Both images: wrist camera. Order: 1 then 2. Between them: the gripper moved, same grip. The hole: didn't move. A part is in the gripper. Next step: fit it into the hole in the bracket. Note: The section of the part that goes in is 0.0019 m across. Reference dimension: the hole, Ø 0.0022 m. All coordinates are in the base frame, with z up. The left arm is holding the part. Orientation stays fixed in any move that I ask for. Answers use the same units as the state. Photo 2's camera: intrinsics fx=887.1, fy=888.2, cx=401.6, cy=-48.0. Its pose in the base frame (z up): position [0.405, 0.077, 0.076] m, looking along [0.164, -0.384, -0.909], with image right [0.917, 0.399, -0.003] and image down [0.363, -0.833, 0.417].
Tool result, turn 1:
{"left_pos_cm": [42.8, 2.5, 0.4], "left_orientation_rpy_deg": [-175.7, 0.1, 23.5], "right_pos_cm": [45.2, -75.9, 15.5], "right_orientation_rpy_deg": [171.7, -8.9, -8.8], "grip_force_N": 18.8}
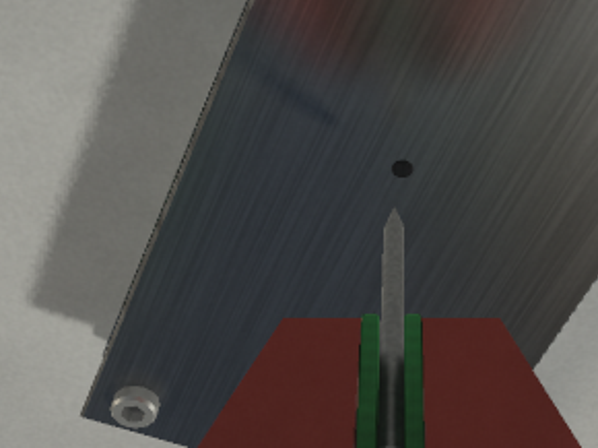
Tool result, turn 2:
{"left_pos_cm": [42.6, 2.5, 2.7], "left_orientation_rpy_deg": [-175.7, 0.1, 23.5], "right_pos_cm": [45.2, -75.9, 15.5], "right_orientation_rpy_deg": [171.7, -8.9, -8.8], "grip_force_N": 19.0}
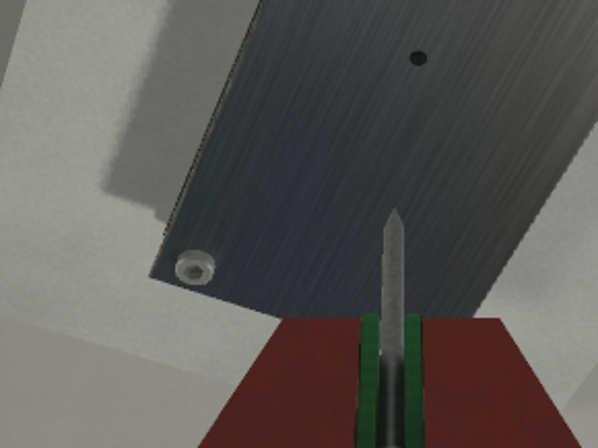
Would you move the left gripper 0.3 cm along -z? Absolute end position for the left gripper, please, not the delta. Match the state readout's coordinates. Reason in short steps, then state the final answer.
Now at [42.6, 2.5, 2.7]
Move by [0.0, 0.0, -0.3]
x: 42.6 + 0.0 = 42.6
y: 2.5 + 0.0 = 2.5
z: 2.7 - 0.3 = 2.4
Answer: [42.6, 2.5, 2.4]
